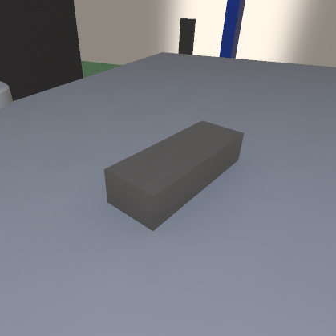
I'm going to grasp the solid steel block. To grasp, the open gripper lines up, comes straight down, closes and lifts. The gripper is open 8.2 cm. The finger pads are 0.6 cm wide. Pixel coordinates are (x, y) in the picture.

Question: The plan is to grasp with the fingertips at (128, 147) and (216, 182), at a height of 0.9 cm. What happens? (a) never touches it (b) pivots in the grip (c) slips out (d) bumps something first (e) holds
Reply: e
